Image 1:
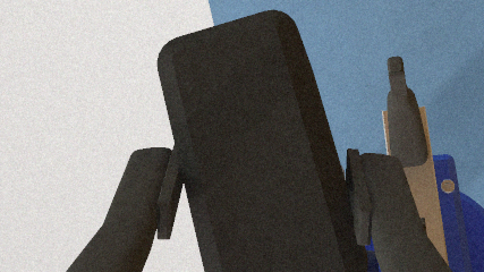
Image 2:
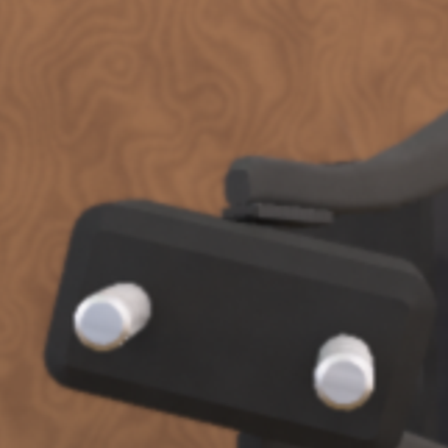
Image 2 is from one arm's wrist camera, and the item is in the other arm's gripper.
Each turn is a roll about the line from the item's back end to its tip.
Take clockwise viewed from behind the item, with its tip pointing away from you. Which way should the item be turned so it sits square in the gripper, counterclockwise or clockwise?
Clockwise
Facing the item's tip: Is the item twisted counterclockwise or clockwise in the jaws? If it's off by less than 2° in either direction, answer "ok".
Clockwise
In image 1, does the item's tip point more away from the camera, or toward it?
Away
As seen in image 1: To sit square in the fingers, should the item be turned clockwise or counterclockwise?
Clockwise
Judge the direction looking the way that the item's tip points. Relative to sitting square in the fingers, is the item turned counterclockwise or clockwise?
Counterclockwise
